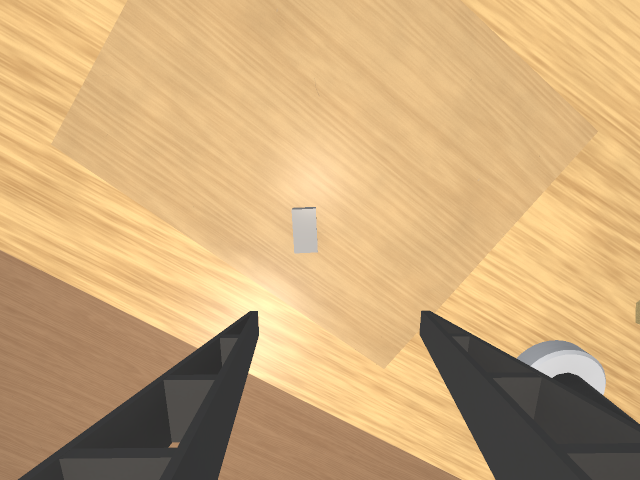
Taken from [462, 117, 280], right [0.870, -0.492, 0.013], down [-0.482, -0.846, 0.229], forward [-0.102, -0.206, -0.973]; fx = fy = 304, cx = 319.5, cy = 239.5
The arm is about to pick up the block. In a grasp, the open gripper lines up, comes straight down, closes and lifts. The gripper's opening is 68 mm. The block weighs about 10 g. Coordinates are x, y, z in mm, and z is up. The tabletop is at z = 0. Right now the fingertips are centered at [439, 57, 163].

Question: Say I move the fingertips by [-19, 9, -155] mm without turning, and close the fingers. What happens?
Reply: It's held firmly, and lifts cleanly.
